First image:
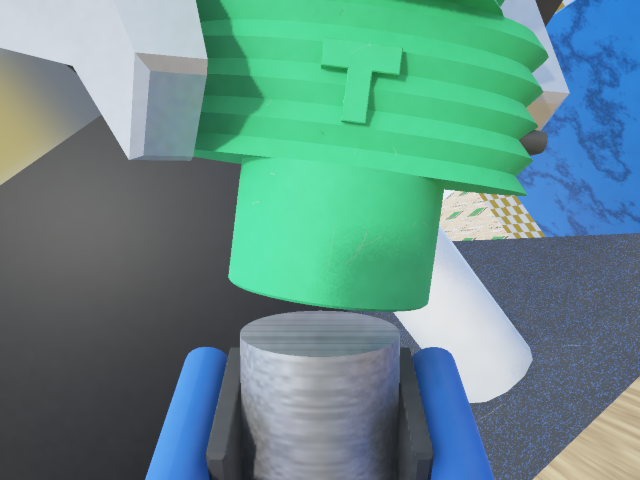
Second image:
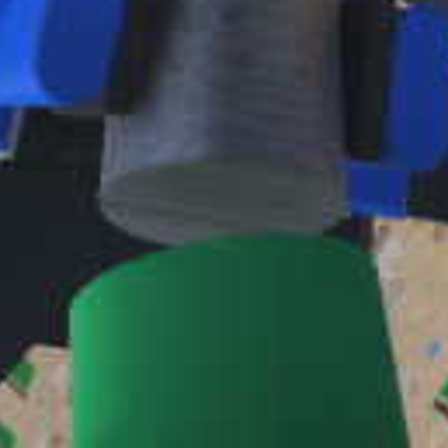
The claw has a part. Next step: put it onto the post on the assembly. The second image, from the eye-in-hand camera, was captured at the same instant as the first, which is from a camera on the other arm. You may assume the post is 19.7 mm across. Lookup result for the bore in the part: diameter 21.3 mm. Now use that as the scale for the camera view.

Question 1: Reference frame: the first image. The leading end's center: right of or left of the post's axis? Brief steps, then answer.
Leading end at (328, 289), post at (319, 330)
Gap along the axis ≈ 5.5 mm
Pushed straight on, it lands at (327, 333)
Its miss has a component of 7.9 px right
Scale that way ≈ 8.12 px/mm
Offset = 7.9 / 8.12 = 1.0 mm
So: Right

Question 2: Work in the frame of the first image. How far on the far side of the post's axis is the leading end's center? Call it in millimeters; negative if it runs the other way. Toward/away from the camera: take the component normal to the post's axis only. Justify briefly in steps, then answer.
The first image: leading end at (328, 289), post at (319, 330)
The second image: leading end at (225, 289), post at (223, 206)
Let g be the gap along the axis, d the offset away from the first image's camera, and s the offset to the right in the first image
s ≈ 1.0 mm
In the first image it looks 4.9 mm out along the axis: 0.96 g + 0.28 d = 4.9
In the second image it looks 5.8 mm out along the axis: 0.94 g - 0.31 d + 0.13 s = 5.8
Solving: g = 5.5 mm, d = -1.5 mm
So: -1.5

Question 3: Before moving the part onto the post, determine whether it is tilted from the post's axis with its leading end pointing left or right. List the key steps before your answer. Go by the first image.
Leading end at (328, 289)
30 mm back along its center line: (360, 37)
If it were straight, that would be at (328, 30)
The difference has a component of 32.3 px right
At about 8.66 px/mm, that's 32.3 / 8.66 = 3.7 mm
Its tail end leans asin(3.7 / 30) = 7° that way, so its leading end points left
So: Left

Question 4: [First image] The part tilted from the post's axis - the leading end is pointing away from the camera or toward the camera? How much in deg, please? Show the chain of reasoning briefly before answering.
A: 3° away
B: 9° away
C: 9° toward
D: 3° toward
If it were straight, the part would be seen about 78° from end-on
It's seen about 81° from end-on
Its tail end leans 81 - 78 = 3° away from the camera, so its leading end points toward the camera
So: D
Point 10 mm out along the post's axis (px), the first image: (319, 250)
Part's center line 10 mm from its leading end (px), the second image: (240, 439)
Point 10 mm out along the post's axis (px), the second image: (219, 347)
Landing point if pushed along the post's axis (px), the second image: (226, 214)

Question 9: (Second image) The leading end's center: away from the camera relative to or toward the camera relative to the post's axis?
Away

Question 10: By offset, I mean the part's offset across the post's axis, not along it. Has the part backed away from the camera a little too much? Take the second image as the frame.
Yes

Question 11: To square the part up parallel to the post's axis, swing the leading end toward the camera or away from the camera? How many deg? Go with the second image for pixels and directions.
0°

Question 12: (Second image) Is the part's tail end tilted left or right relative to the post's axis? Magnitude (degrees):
Right, 8°

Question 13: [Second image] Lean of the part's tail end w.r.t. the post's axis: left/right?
Right
